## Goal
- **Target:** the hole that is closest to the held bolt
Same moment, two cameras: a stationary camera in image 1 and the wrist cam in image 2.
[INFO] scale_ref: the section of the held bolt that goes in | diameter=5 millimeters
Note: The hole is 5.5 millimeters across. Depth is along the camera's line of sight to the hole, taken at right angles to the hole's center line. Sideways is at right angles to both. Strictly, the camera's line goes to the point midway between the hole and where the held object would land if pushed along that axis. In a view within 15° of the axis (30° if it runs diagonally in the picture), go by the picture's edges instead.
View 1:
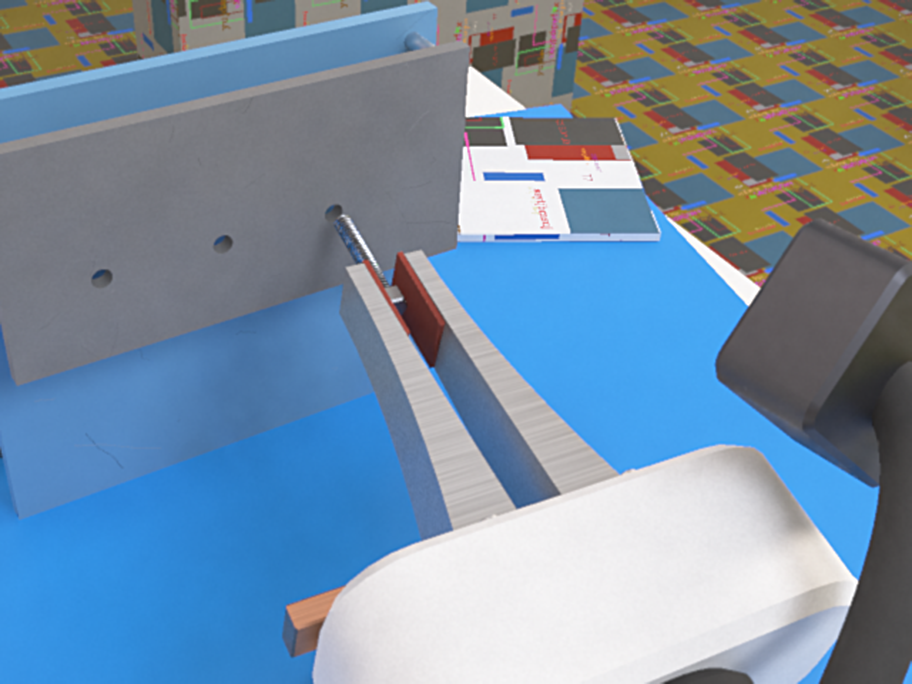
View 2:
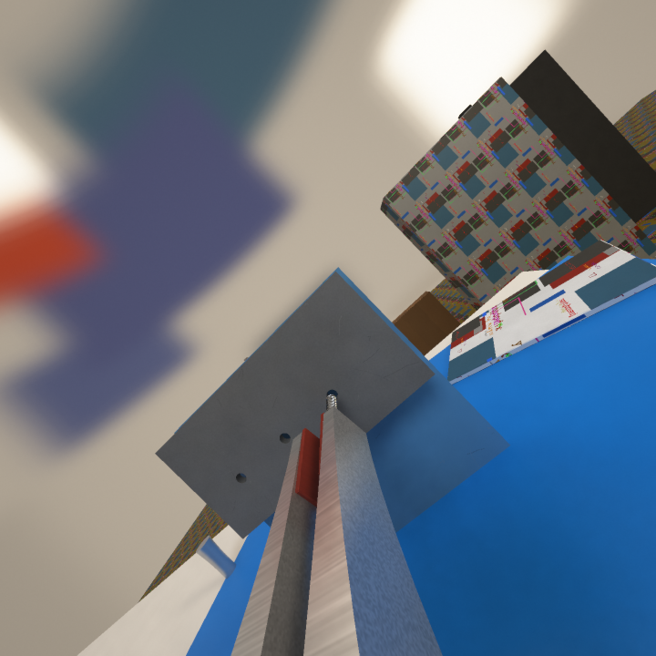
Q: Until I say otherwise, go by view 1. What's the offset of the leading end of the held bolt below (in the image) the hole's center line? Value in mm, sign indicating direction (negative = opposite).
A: 0.0

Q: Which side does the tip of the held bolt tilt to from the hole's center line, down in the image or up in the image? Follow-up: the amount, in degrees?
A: up, 12 deg

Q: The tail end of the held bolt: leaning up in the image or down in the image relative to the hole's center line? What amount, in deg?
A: down, 12 deg
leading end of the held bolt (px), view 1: (341, 221)
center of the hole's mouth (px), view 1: (333, 213)
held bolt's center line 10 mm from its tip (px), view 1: (356, 246)
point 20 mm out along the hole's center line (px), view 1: (370, 249)
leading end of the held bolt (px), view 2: (331, 398)
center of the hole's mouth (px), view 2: (332, 395)
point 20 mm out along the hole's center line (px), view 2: (328, 413)
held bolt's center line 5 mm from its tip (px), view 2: (331, 405)
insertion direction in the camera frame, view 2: [0.09, -0.13, 0.99]
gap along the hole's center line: 4.6 mm
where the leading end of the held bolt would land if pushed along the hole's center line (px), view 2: (332, 395)
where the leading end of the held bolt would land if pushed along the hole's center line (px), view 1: (333, 213)
